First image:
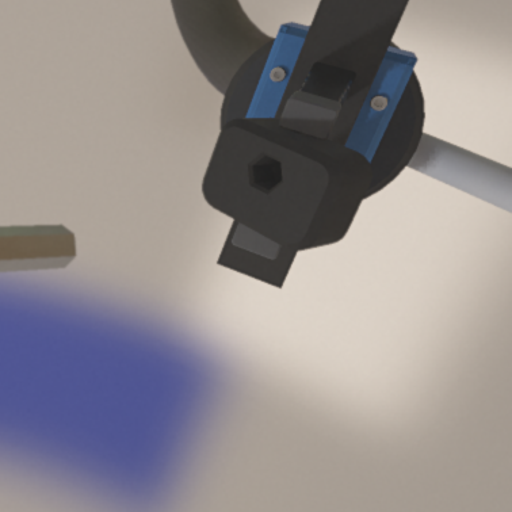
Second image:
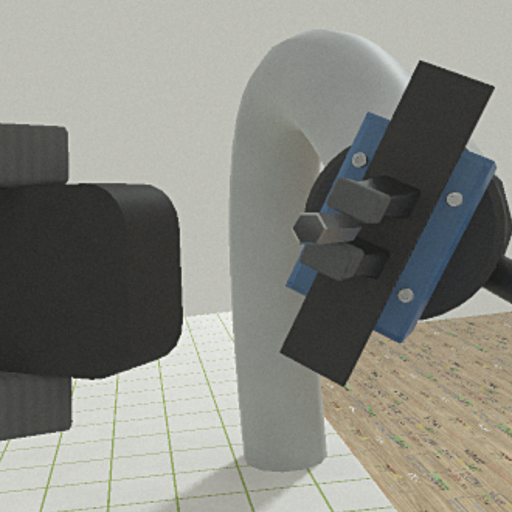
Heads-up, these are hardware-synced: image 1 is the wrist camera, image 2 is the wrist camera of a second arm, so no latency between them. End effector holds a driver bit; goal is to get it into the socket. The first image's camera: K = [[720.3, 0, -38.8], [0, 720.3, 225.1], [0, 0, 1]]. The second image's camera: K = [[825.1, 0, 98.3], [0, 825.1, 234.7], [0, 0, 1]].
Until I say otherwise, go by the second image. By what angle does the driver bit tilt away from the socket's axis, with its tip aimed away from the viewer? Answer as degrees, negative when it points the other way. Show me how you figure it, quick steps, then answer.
Tip at (308, 228)
30 mm back along its center line: (335, 227)
If it were straight, that would be at (349, 223)
The difference has a component of 13.7 px away from the viewer
At about 3.98 px/mm, that's 13.7 / 3.98 = 3.4 mm
Its back end leans asin(3.4 / 30) = 7° that way, so its tip points toward the viewer
=> -7
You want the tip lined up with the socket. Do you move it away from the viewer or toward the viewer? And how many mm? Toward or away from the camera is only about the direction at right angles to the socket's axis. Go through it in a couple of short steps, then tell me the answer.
The second image: tip at (308, 228), socket at (86, 289)
The first image: tip at (65, 246), socket at (265, 172)
Let g be the gap along the axis, d the offset away from the second image's camera, and s the offset downward in the second image
s ≈ -4.8 mm
In the second image it looks 50.2 mm out along the axis: 0.57 g - 0.82 d - 0.03 s = 50.2
In the first image it looks 34.8 mm out along the axis: 0.53 g + 0.68 d - 0.51 s = 34.8
Solving: g = 73.7 mm, d = -9.8 mm
=> 9.8 mm away
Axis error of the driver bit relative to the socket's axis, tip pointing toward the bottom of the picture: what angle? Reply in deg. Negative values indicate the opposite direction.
-1
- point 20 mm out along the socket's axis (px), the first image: (215, 178)
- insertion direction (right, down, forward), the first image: [0.82, -0.10, 0.57]
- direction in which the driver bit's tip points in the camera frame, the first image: [0.87, -0.02, 0.50]
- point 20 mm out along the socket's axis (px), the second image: (152, 277)
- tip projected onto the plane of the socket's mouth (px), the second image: (135, 249)
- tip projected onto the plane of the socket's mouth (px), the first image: (287, 210)
